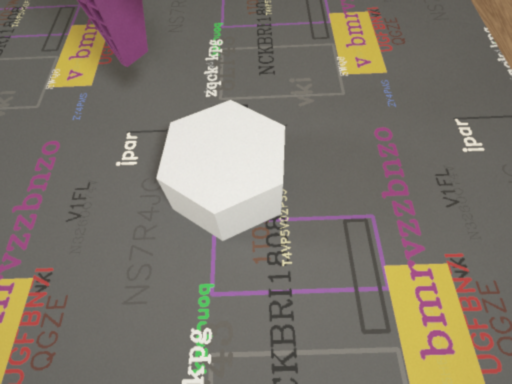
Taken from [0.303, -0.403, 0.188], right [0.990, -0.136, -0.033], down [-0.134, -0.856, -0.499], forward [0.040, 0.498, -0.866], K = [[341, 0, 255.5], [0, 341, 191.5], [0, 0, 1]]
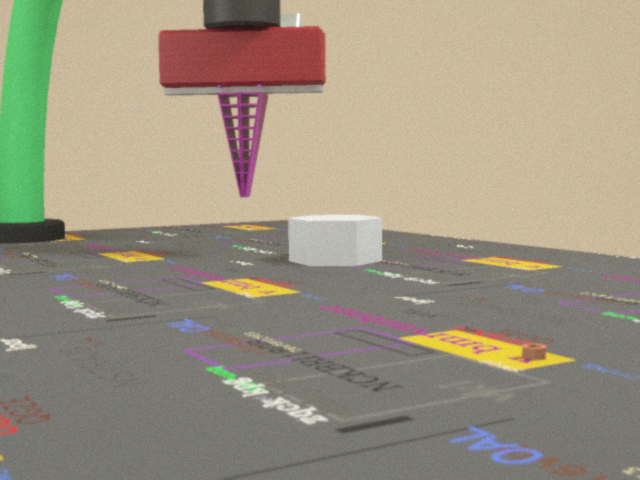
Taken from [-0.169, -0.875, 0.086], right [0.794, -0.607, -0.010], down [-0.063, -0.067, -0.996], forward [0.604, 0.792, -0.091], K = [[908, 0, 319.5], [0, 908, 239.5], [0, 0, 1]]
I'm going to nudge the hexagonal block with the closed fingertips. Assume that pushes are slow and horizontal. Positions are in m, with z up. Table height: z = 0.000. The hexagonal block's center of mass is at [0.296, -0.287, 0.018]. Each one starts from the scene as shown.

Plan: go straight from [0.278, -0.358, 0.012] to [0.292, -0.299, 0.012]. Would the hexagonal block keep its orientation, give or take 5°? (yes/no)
yes

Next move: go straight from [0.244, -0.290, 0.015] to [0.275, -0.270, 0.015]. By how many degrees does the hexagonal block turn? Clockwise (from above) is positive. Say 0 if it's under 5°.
27

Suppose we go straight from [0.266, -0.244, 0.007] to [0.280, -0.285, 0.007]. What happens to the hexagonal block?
It slides, and turns counterclockwise by about 30° (seen from above).

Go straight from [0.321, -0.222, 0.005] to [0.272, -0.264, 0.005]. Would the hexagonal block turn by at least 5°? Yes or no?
Yes

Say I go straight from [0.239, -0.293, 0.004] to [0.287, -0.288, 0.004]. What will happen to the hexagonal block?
It slides along with almost no turn.

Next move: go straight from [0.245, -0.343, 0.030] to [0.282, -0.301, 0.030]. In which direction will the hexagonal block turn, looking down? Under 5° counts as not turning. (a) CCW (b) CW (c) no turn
c
